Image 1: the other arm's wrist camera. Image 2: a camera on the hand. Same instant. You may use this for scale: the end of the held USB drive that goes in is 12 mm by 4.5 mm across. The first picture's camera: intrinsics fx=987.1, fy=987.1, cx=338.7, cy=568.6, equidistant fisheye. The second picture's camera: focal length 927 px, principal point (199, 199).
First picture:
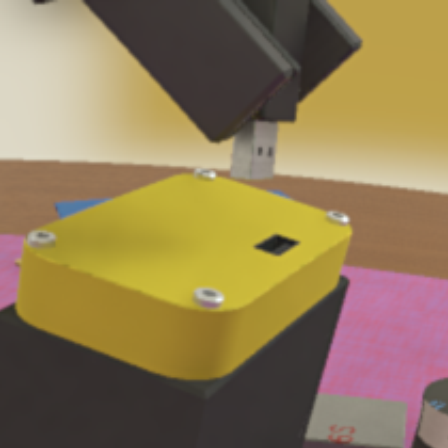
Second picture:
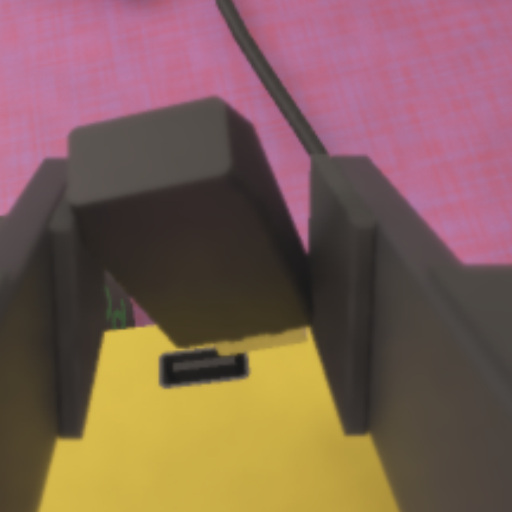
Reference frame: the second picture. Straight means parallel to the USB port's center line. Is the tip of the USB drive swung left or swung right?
It's swung right.
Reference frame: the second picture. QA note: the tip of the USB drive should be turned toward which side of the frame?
Left
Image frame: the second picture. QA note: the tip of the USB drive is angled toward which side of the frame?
Right
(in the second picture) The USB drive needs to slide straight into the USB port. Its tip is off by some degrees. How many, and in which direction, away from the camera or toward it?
11 degrees, away from the camera.
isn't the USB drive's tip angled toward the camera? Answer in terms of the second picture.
no
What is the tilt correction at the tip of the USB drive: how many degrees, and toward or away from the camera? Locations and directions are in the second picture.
11° toward the camera
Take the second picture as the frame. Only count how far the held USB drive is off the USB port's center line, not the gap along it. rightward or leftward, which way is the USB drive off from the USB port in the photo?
rightward
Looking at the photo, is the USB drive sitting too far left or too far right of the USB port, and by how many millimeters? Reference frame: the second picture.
Too far right, 9.2 mm
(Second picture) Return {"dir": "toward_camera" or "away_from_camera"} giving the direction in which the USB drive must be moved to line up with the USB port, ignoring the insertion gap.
{"dir": "away_from_camera"}
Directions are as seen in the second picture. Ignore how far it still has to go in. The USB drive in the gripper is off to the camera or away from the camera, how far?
To the camera, 6.4 mm.
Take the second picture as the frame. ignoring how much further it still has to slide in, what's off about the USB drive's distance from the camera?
it's too close
